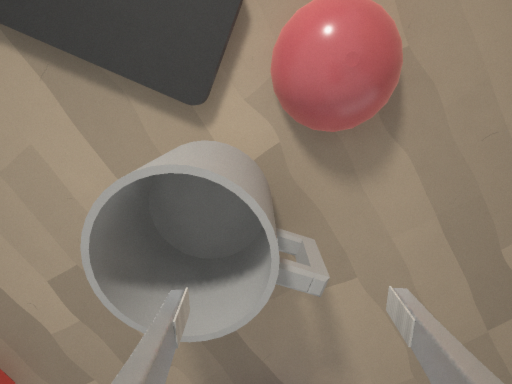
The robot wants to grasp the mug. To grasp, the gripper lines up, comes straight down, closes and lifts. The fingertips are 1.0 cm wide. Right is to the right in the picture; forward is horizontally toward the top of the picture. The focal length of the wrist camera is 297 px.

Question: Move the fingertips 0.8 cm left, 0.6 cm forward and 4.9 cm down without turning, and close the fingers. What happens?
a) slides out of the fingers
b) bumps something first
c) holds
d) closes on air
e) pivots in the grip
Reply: c

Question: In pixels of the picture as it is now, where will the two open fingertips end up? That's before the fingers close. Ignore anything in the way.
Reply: (193, 229) and (333, 228)

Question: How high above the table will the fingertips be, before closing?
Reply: 4.8 cm
